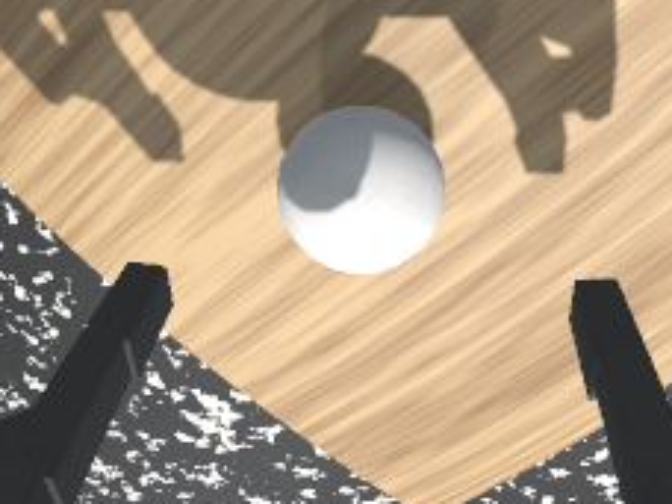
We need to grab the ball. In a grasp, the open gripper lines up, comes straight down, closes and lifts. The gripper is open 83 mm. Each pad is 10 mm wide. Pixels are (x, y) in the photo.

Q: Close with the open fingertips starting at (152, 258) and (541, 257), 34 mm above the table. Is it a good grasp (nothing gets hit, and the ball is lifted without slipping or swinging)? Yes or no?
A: No
